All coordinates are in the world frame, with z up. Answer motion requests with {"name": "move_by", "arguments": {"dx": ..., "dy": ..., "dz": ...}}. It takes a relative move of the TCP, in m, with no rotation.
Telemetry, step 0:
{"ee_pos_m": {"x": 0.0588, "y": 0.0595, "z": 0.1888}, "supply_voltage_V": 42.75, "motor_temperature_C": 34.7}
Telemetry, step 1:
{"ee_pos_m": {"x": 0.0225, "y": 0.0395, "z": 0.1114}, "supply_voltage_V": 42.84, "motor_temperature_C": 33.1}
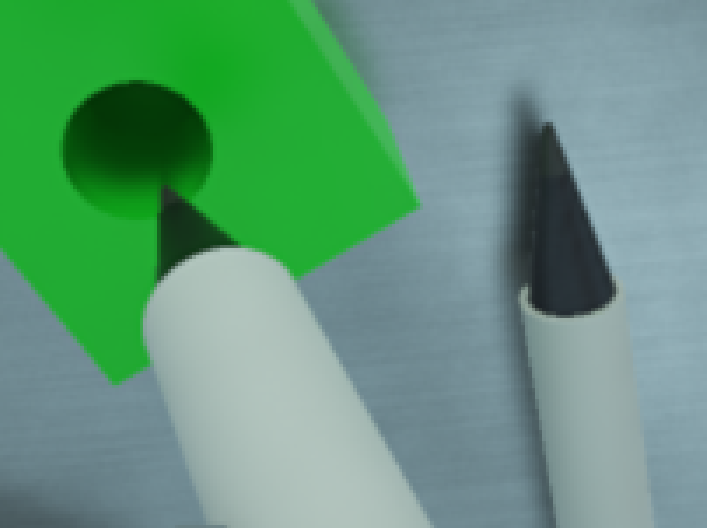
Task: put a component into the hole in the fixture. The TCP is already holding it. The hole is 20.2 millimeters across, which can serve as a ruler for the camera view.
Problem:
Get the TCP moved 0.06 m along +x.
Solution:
{"name": "move_by", "arguments": {"dx": 0.0600, "dy": 0.0000, "dz": 0.0000}}
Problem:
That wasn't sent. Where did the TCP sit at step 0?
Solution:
{"x": 0.0588, "y": 0.0595, "z": 0.1888}
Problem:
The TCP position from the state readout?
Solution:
{"x": 0.0225, "y": 0.0395, "z": 0.1114}
